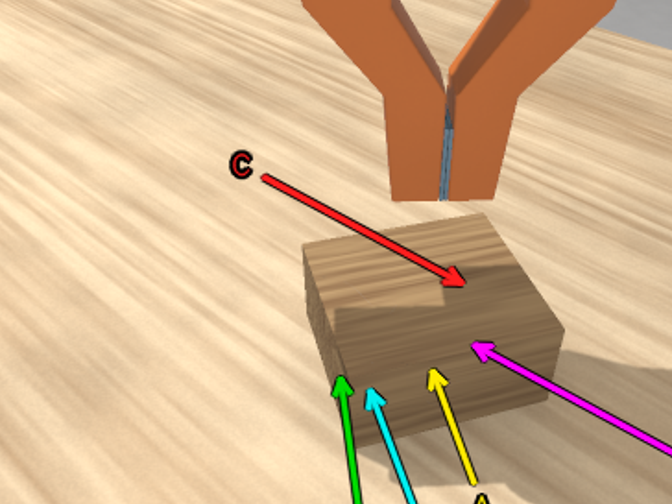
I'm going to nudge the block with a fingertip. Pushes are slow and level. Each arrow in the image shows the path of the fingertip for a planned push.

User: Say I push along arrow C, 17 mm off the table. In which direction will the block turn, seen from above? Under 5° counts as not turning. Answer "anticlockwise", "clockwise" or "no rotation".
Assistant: clockwise
